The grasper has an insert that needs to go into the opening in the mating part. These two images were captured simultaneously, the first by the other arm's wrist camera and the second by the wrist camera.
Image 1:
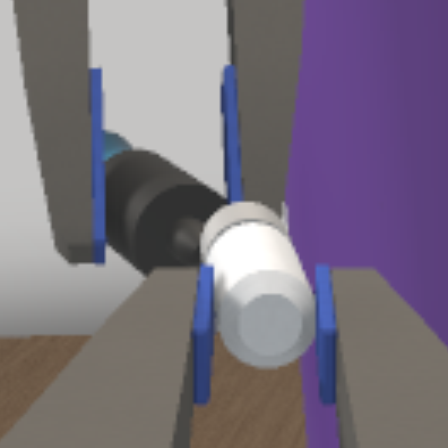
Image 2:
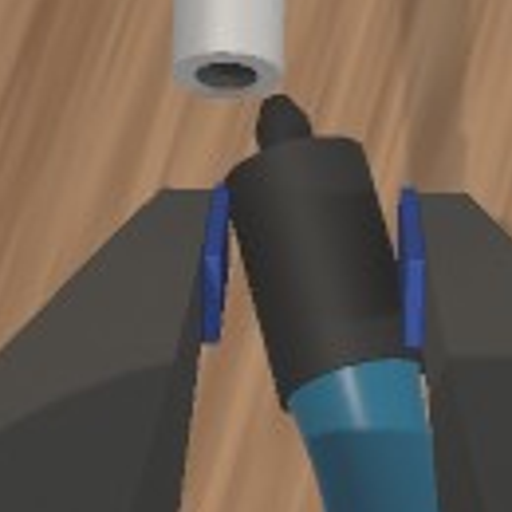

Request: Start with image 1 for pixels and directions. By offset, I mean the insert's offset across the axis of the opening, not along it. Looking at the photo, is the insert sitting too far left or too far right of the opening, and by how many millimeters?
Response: Too far left, 3.5 mm
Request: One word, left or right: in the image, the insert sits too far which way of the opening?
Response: left
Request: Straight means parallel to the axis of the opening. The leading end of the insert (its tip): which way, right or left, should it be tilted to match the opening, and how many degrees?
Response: Left, 15°
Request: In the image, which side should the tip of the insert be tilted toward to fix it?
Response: Left
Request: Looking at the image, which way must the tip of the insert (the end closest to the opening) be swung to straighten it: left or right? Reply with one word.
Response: left
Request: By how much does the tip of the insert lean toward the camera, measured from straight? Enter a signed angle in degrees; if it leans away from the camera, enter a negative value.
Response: -4°
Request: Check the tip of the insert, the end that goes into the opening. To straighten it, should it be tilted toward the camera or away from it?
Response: Toward the camera
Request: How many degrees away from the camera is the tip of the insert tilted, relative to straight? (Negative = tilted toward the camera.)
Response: 4°
